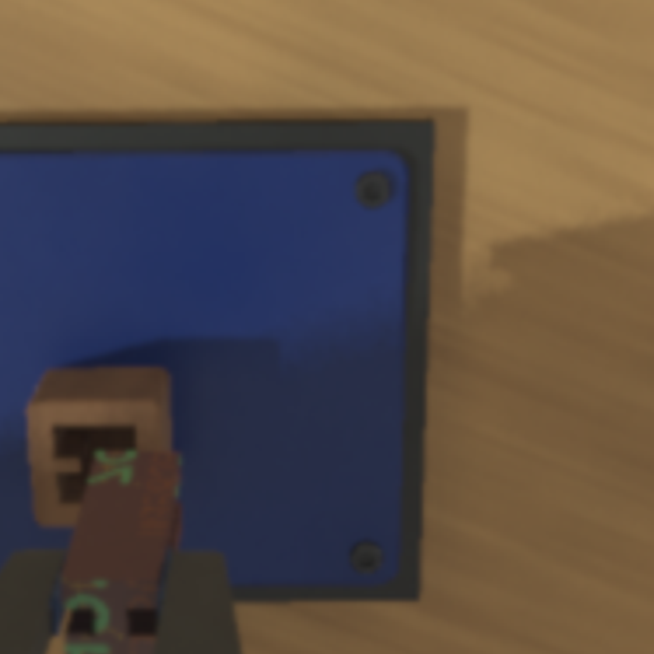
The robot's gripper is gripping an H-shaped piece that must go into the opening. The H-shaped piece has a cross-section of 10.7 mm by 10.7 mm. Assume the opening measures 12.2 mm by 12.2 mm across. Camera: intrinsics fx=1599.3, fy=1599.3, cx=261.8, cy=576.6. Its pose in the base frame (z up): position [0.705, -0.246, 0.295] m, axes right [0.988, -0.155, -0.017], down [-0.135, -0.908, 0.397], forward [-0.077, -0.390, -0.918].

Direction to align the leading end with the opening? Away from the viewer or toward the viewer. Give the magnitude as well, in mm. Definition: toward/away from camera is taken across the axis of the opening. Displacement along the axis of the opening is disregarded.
9.1 mm away
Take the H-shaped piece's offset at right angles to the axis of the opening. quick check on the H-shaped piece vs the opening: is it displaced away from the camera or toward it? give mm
toward the camera, 9.1 mm
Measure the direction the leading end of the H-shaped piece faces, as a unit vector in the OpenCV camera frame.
[0.02, -0.48, 0.88]
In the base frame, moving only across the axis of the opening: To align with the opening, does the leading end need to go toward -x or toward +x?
-x
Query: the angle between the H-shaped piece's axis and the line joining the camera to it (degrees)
26
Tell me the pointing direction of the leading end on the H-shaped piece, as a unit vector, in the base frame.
[0.02, 0.09, -1.00]
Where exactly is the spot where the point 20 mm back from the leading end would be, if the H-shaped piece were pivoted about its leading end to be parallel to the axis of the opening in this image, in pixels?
(124, 548)
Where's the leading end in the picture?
(139, 489)
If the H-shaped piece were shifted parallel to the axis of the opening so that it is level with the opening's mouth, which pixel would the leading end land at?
(156, 422)
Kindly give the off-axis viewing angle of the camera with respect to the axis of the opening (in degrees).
21
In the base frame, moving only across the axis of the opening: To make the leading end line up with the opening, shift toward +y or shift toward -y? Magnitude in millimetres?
5.2 mm -y
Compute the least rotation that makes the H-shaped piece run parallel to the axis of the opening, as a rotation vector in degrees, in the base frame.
[-5, 1, 0]
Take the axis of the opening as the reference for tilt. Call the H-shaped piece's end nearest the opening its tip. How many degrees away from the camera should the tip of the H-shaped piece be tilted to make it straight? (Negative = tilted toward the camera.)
5°
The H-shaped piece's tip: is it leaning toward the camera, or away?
toward
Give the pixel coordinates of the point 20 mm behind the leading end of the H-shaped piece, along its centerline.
(124, 562)
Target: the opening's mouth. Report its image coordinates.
(96, 465)
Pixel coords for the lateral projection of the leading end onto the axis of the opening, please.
(72, 536)
